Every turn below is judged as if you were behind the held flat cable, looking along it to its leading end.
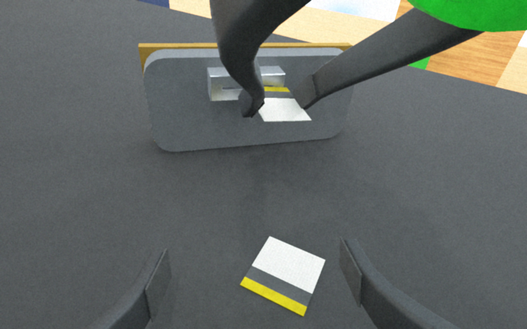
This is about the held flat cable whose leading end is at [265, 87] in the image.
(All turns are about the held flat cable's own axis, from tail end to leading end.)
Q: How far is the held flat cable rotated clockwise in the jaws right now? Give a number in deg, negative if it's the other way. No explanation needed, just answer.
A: 11.1

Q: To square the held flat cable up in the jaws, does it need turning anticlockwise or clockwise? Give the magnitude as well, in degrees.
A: 11.1 deg anticlockwise

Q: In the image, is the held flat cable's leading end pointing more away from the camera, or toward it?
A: away
